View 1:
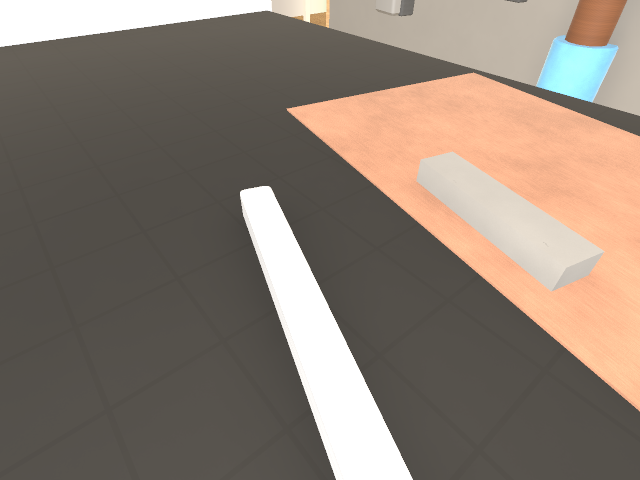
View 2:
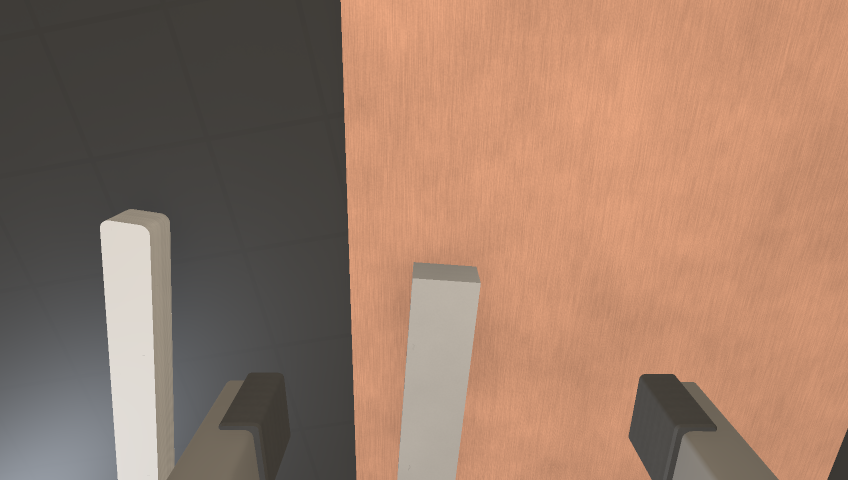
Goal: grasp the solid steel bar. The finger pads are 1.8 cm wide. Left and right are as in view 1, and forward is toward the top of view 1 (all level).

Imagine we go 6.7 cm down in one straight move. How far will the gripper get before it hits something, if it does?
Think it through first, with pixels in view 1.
Path of the gripper's tip: [457, 5] to [435, 108]
Height above the table: 12.2 cm to 5.4 cm
Nothing is in the way.
Answer: All the way
